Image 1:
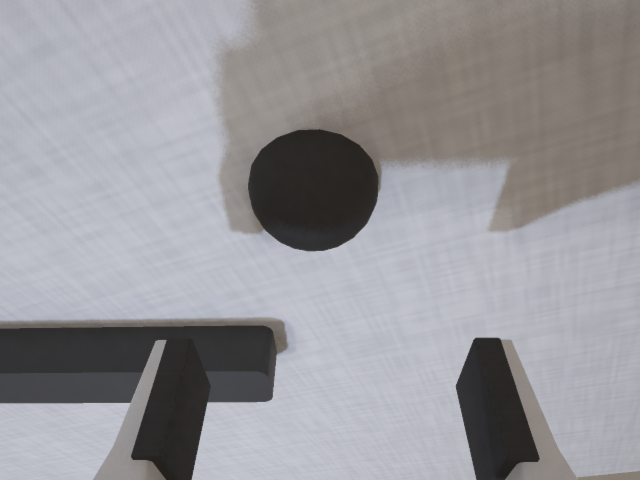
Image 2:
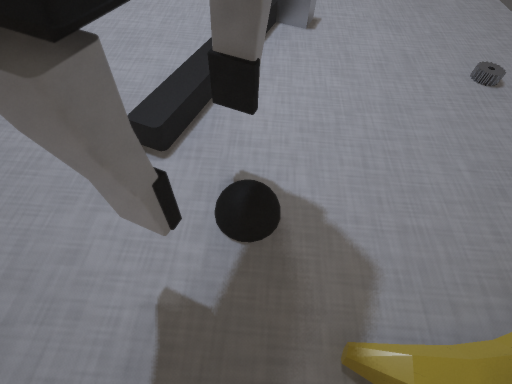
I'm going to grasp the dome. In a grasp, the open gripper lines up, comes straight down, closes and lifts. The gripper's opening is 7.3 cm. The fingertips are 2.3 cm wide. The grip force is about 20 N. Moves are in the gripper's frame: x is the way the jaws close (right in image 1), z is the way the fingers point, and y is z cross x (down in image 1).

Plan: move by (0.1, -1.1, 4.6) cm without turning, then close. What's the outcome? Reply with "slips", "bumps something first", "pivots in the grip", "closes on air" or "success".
success

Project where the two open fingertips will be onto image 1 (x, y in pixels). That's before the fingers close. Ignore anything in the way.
(226, 226) and (442, 224)

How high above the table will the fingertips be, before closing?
0.3 cm
